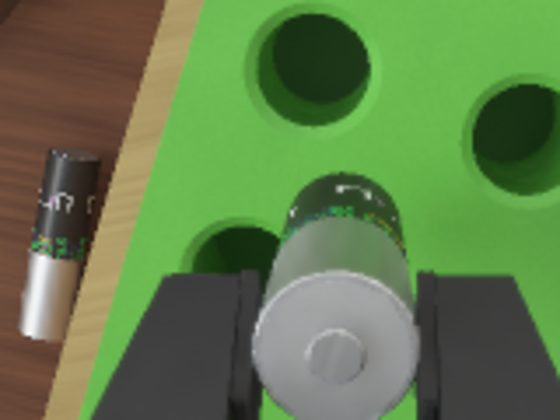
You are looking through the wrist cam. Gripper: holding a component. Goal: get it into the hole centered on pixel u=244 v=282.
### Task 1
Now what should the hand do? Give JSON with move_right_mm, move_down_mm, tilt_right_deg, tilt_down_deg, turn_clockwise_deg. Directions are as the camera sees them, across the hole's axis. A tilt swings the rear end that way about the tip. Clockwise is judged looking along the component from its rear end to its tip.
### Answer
{"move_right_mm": -14.2, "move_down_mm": 11.4, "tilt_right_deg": -1, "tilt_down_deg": 0, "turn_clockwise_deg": 0}
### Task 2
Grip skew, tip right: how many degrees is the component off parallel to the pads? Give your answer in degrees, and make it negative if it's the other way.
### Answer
-1
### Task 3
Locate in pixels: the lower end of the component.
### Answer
[343, 228]
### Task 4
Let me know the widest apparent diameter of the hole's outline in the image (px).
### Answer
112
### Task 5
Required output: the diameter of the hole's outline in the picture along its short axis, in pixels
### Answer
107
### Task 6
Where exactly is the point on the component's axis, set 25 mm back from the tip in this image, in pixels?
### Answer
[340, 279]
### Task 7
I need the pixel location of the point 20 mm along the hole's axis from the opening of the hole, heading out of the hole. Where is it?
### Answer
[228, 323]
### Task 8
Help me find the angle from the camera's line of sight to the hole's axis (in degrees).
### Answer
16
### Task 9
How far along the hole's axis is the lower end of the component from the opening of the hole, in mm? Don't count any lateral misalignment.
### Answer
16.4 mm
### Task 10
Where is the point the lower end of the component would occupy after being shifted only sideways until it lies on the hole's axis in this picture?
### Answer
[231, 315]
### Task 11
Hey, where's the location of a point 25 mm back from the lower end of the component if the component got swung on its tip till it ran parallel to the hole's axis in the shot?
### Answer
[337, 279]
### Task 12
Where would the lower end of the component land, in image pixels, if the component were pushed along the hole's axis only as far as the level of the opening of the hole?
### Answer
[346, 202]
